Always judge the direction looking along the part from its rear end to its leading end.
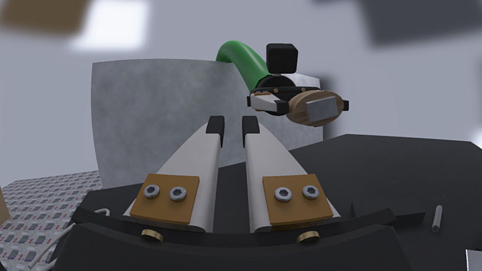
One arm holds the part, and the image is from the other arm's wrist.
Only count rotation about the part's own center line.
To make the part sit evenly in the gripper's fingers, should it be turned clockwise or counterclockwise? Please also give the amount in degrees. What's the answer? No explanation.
Counterclockwise, 10.8 degrees
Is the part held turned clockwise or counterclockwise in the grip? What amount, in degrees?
Clockwise, 10.8 degrees
